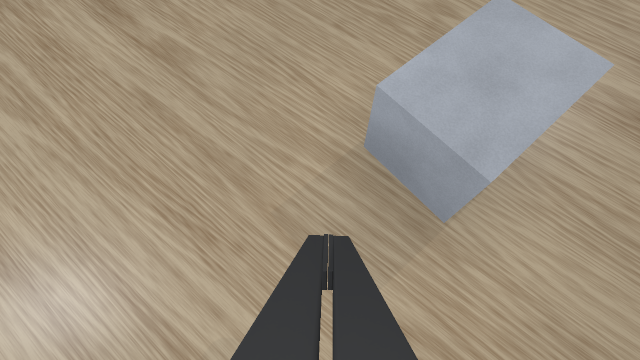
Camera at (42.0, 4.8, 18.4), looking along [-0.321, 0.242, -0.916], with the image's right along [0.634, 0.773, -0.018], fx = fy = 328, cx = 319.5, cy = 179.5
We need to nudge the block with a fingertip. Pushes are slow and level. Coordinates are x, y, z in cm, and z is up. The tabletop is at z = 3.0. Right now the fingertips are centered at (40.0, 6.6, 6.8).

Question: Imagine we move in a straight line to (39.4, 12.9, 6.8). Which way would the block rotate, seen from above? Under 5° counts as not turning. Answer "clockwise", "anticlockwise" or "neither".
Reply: neither
